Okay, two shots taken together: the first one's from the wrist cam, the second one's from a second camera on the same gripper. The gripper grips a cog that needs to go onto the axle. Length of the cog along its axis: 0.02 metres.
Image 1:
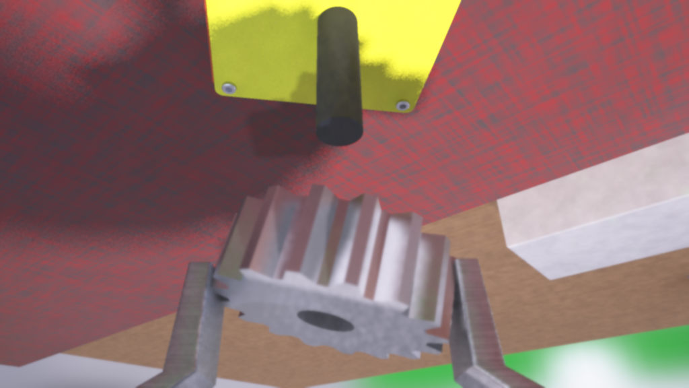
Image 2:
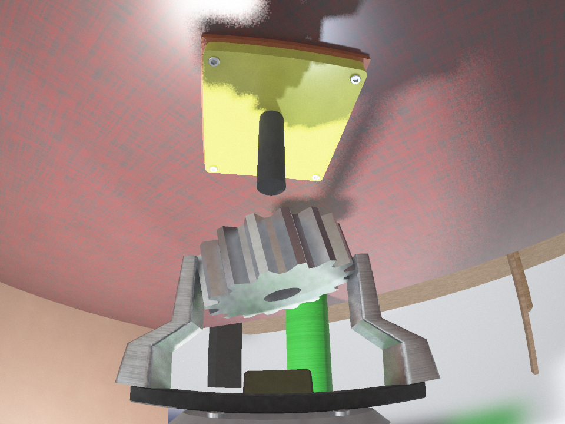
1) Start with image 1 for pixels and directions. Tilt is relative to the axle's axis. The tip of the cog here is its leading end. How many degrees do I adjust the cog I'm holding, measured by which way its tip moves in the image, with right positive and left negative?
-13.6°
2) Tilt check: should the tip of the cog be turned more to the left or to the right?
left
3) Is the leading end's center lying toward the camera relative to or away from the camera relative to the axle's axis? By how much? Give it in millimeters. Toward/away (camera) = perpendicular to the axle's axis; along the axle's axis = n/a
away, 5.7 mm
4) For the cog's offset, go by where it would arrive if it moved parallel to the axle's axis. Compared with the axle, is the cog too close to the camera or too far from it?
Too far
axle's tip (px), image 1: (339, 132)
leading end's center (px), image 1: (343, 246)
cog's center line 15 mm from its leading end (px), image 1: (330, 301)
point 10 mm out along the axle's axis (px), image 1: (340, 161)
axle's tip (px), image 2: (271, 187)
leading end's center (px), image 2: (269, 247)
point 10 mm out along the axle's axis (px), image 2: (271, 205)
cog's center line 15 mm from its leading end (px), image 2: (279, 282)
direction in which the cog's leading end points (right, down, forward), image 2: [-0.26, -0.83, 0.49]
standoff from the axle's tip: 32.9 mm
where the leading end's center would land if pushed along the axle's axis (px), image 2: (269, 179)
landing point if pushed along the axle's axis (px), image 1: (341, 144)
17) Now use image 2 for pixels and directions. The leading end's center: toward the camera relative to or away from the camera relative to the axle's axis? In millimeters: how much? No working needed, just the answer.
toward, 5.7 mm
